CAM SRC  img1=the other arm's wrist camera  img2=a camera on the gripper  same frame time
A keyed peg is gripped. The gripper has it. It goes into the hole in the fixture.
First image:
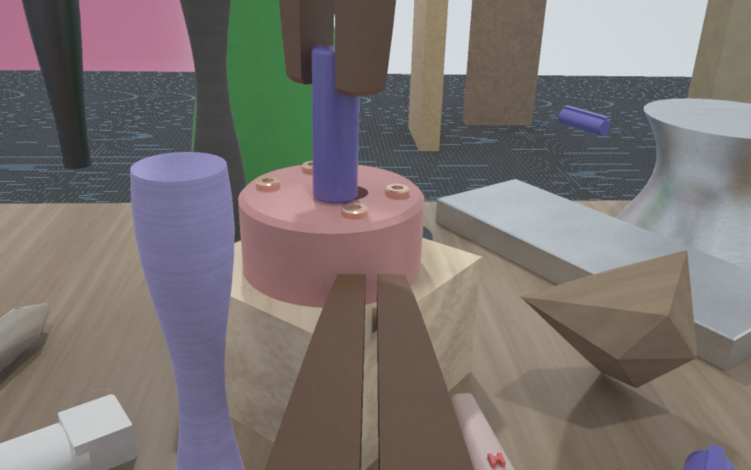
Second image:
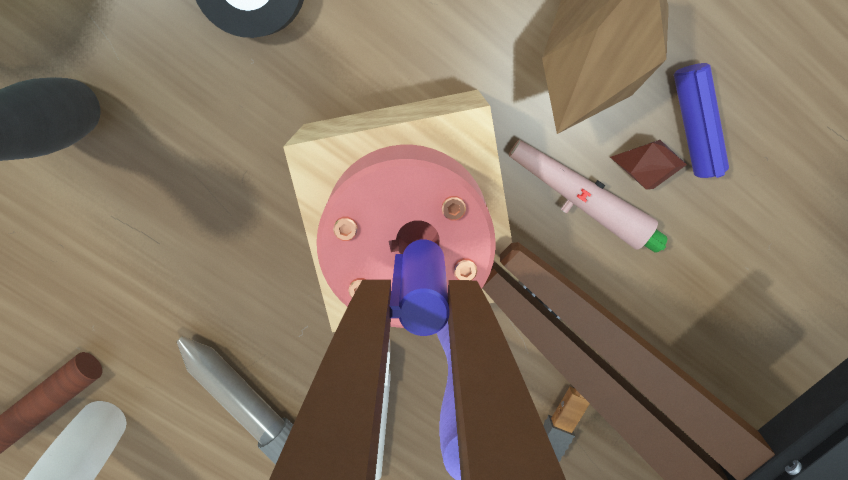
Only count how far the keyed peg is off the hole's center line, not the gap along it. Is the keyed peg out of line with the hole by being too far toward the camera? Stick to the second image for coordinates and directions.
No
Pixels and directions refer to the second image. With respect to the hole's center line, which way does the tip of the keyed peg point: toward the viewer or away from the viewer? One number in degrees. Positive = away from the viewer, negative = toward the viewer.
+1
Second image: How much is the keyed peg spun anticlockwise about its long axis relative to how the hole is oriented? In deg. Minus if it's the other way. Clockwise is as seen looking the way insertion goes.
-12
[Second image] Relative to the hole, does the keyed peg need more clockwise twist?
No.
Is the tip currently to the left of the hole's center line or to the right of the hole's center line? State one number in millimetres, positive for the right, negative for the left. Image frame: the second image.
+1.4
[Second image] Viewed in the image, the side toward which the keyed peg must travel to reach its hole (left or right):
Left
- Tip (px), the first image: [335, 196]
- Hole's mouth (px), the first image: [345, 192]
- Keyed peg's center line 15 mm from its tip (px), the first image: [335, 142]
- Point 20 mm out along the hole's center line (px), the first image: [346, 121]
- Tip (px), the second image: [423, 258]
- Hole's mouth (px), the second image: [417, 241]
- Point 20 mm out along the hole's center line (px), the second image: [418, 266]
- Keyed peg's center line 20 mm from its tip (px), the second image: [423, 284]
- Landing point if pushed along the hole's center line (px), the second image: [423, 258]
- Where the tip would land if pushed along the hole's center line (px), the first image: [335, 198]
